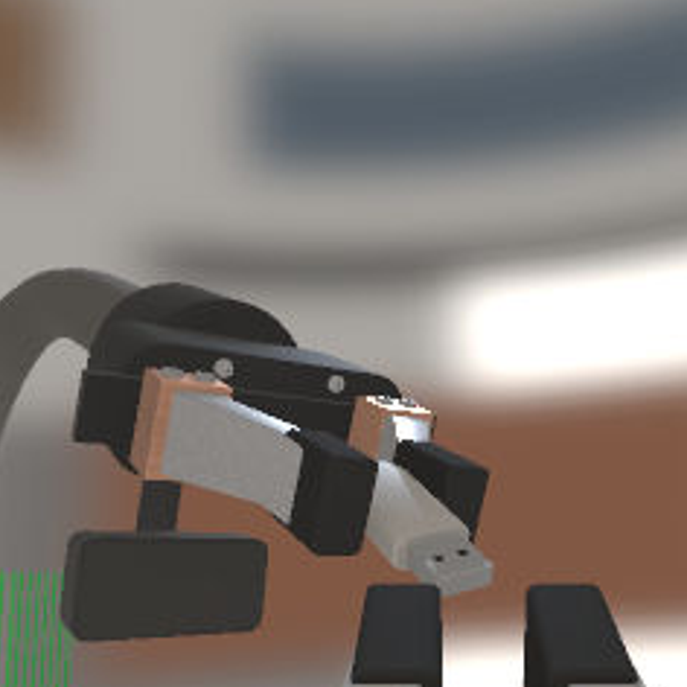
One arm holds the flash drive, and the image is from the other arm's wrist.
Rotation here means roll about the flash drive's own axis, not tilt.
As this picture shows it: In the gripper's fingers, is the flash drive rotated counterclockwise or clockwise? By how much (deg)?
Counterclockwise, 13.5°
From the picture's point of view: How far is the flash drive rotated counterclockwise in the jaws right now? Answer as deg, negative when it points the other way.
13.5
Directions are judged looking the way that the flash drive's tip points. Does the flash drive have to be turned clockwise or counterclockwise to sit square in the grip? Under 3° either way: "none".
Counterclockwise
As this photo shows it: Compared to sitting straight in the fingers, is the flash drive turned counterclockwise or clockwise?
Counterclockwise
